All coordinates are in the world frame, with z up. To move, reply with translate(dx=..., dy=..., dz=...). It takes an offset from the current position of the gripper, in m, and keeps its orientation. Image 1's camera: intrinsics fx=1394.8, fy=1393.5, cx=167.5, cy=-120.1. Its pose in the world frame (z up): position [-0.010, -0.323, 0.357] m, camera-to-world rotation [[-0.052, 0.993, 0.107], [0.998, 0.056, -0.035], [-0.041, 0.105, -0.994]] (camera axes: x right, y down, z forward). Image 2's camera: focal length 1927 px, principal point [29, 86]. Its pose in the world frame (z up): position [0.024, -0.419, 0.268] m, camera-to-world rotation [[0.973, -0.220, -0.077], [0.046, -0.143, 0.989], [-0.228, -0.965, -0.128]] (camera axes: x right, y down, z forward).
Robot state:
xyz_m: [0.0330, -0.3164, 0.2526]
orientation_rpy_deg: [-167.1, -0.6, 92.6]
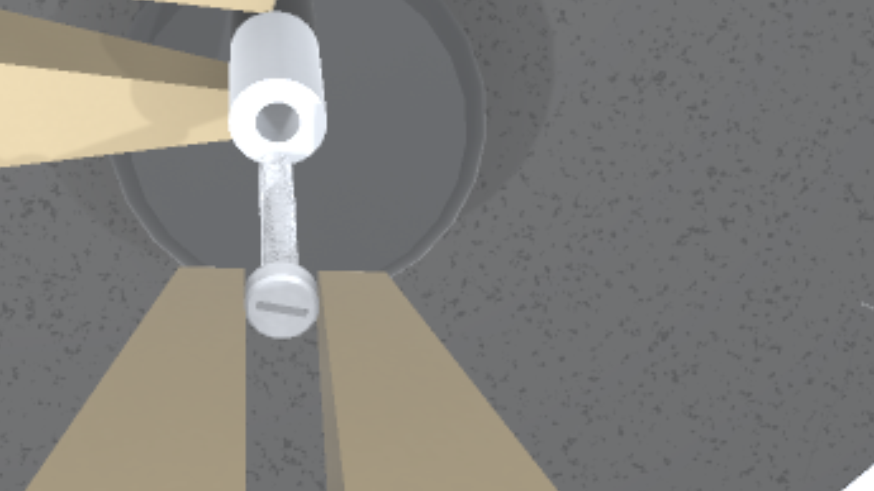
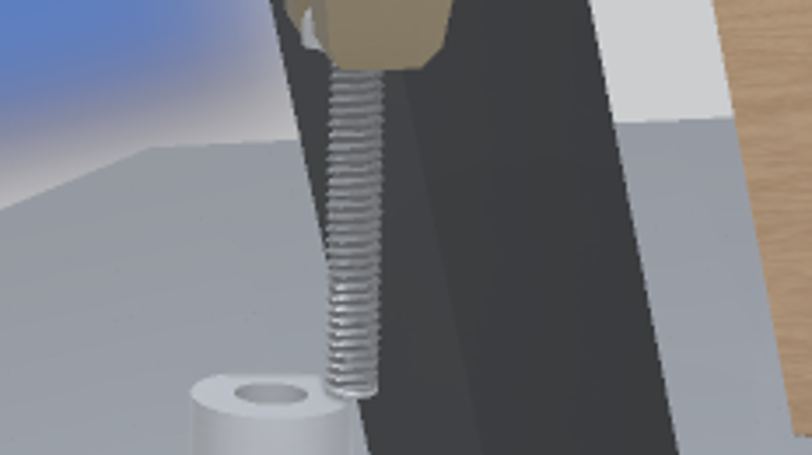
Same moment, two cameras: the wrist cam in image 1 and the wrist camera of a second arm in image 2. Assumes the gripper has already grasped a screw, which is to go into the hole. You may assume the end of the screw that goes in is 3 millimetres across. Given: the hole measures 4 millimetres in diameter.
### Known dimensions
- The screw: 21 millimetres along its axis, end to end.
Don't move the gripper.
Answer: translate(dx=0.0000, dy=0.0000, dz=0.0000)

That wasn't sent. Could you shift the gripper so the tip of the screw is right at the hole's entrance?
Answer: translate(dx=-0.0043, dy=-0.0001, dz=0.0008)
